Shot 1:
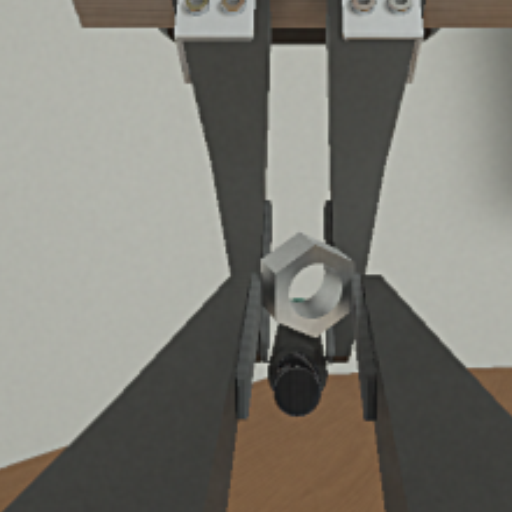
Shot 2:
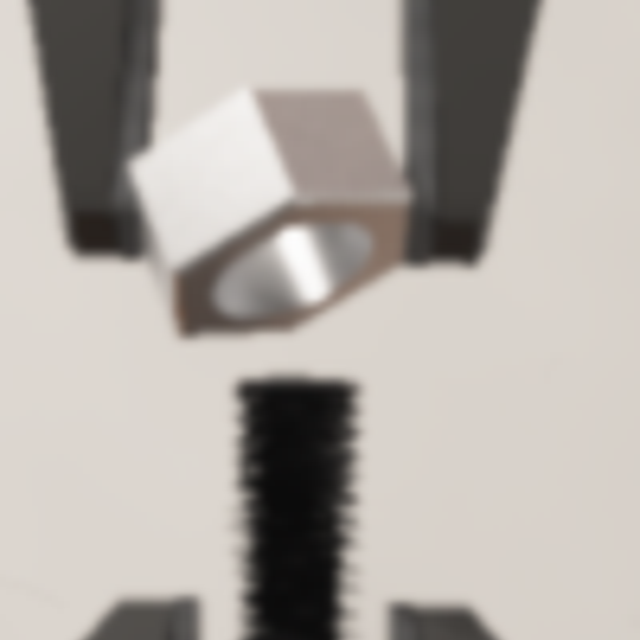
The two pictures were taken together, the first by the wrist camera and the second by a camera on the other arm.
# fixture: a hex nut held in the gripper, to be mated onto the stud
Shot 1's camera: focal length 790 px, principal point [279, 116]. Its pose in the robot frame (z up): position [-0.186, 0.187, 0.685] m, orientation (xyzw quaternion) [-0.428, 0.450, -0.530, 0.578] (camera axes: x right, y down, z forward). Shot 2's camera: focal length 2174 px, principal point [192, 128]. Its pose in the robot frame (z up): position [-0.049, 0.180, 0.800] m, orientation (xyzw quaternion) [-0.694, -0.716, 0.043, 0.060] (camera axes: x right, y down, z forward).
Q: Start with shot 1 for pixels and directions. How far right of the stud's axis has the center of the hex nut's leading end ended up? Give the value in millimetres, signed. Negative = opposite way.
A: 0.4
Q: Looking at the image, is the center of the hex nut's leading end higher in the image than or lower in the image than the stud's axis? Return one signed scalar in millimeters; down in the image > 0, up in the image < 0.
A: -18.4
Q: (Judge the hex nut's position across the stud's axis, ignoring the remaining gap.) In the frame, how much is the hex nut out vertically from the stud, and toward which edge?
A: 18.4 mm, toward the top edge
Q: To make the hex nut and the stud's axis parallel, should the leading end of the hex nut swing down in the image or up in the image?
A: down
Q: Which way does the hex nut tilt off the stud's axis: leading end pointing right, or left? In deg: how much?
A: 21° left
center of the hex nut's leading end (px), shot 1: [299, 276]
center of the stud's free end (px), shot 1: [297, 392]
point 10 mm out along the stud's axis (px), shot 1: [296, 406]
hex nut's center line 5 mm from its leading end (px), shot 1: [311, 287]
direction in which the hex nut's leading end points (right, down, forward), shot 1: [-0.34, -0.16, 0.93]
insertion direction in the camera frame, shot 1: [0.03, 0.14, 0.99]
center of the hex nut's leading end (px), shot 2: [293, 271]
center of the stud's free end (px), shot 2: [298, 383]
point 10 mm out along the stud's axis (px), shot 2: [300, 216]
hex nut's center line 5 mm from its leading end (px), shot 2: [259, 191]
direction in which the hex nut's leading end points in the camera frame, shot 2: [0.33, 0.80, -0.50]
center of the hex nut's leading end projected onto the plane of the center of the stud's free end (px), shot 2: [292, 338]
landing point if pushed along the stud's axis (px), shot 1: [299, 274]
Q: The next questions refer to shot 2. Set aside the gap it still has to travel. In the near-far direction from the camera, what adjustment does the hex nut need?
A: Move it farther from the camera.
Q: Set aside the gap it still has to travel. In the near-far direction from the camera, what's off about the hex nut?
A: It's too near the camera.
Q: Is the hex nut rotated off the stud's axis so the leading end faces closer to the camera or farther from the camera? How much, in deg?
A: 18° closer
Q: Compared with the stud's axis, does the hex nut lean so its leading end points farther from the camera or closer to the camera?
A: closer
